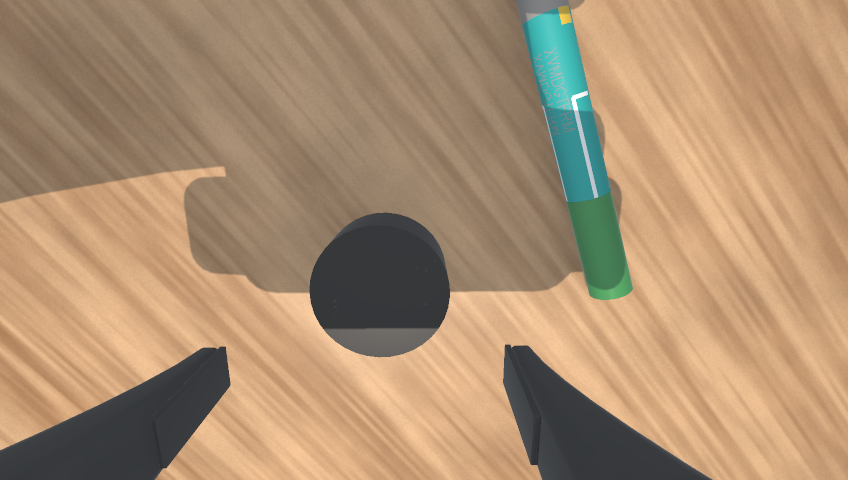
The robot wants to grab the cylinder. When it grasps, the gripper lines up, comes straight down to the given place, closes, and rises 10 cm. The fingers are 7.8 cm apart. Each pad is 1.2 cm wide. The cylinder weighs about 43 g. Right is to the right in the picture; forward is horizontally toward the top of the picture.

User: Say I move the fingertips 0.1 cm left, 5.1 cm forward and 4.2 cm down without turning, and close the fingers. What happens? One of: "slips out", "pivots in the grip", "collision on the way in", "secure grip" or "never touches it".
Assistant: never touches it

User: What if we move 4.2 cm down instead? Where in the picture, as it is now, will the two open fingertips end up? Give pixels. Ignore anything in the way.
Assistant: (278, 306) and (482, 305)

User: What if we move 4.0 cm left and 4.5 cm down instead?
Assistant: (177, 304) and (377, 303)
